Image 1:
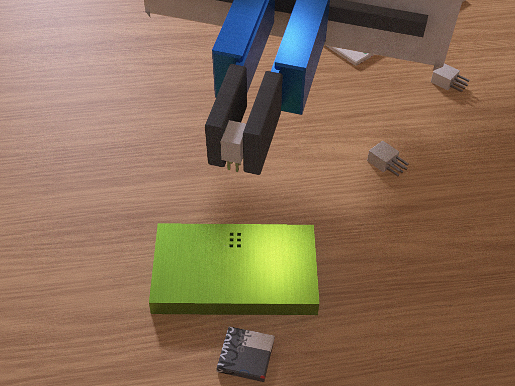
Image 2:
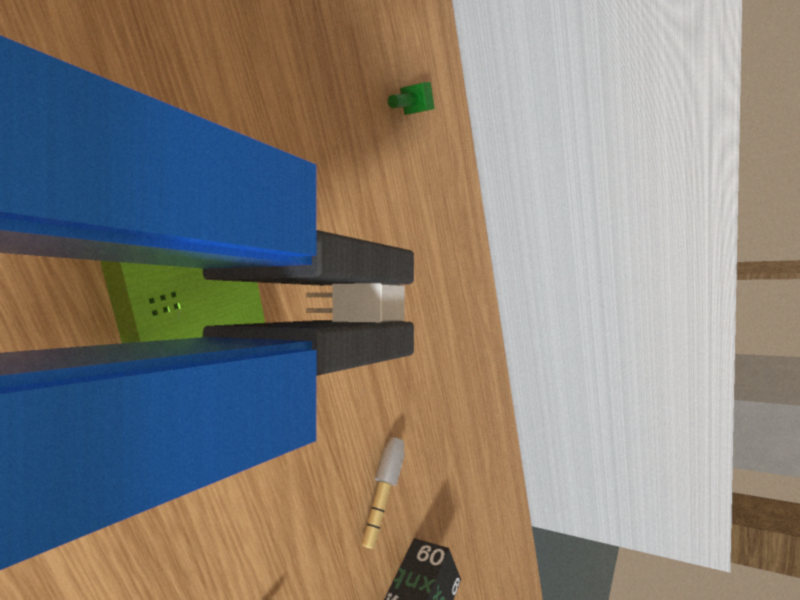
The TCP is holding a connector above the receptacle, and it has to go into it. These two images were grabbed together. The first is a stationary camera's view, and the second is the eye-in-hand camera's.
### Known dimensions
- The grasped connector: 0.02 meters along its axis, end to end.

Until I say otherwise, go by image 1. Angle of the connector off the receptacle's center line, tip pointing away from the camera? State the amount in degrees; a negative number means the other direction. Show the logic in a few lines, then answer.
If it were straight, the connector would be seen about 44° from end-on
It's seen about 38° from end-on
Its tail end leans 44 - 38 = 6° closer to the camera, so its tip points farther from the camera
=> 6

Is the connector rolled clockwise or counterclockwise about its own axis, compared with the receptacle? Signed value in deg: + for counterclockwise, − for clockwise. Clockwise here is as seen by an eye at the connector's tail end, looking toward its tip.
-15

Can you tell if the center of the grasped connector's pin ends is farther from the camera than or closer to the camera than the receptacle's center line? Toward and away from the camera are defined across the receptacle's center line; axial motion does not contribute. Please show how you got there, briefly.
Image 1: tip at [235, 163], receptacle at [235, 239]
Image 2: tip at [316, 302], receptacle at [164, 303]
Let g be the gap along the axis, d the offset away from image 1's camera, and s the offset to the right in image 1
s ≈ 0.3 mm
In image 1 it looks 31.7 mm out along the axis: 0.61 g + 0.79 d = 31.7
In image 2 it looks 32.0 mm out along the axis: 0.56 g - 0.79 d - 0.24 s = 32.0
Solving: g = 54.5 mm, d = -2.0 mm
=> Closer

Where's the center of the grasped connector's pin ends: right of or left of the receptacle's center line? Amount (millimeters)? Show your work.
Tip at [235, 163], receptacle at [235, 239]
Gap along the axis ≈ 54.3 mm
Pushed straight in, it lands at [235, 242]
Its miss has a component of 0.5 px right
Scale that way ≈ 2.11 px/mm
Offset = 0.5 / 2.11 = 0.2 mm
=> 0.2 mm right

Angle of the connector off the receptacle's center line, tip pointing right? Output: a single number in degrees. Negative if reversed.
1
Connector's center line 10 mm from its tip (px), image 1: [234, 148]
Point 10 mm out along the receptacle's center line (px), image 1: [235, 226]
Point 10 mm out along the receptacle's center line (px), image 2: [187, 304]
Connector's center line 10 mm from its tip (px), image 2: [353, 302]
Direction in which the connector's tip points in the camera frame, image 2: [-0.90, 0.00, 0.44]
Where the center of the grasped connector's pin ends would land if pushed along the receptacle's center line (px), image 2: [170, 301]

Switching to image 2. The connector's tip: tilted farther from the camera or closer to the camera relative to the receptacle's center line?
Closer

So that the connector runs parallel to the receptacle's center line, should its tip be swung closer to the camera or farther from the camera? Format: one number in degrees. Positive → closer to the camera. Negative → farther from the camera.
-6
